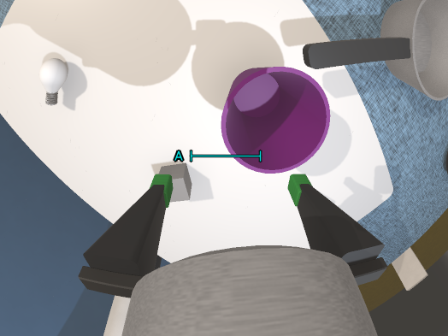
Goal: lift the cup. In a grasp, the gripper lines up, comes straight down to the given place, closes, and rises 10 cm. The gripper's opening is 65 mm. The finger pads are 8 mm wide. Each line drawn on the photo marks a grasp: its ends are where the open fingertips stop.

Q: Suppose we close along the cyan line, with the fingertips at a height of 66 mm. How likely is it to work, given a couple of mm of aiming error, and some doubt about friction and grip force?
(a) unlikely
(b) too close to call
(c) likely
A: a
